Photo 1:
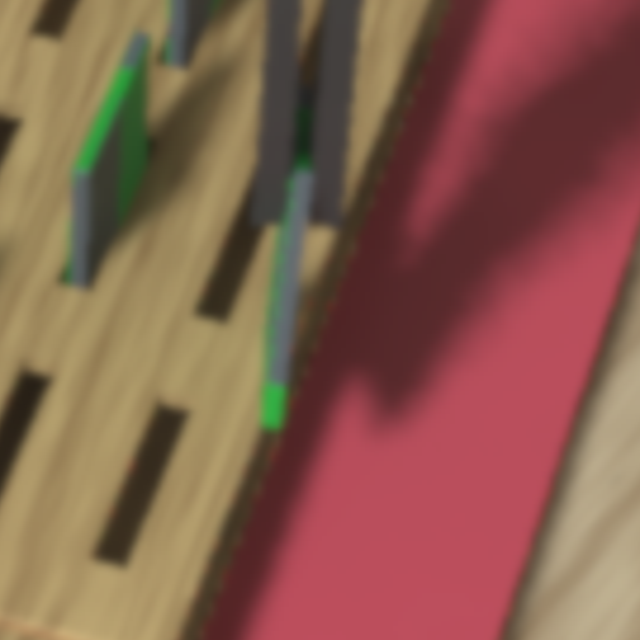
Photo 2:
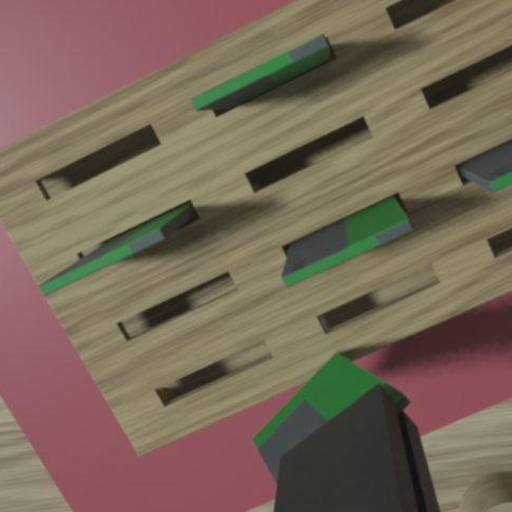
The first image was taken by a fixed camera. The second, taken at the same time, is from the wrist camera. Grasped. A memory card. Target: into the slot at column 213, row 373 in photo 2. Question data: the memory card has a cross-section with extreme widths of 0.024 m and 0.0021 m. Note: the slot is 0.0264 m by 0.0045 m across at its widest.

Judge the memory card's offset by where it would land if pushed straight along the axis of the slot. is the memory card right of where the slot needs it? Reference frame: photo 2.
yes

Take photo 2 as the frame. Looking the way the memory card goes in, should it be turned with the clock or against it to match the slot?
With it

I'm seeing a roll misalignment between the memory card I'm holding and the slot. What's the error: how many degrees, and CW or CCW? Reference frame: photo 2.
14° CCW

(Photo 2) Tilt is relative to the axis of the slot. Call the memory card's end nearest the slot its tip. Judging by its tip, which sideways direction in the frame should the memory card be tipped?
Right

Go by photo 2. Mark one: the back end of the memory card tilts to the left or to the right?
right

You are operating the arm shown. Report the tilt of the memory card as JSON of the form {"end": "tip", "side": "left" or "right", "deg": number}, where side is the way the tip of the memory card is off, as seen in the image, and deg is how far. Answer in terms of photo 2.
{"end": "tip", "side": "left", "deg": 15}

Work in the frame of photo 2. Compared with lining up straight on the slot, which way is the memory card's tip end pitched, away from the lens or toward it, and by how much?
Away from the lens, 17°

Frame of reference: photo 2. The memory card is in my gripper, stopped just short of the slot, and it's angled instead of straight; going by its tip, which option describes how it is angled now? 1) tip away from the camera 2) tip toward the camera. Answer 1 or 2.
1
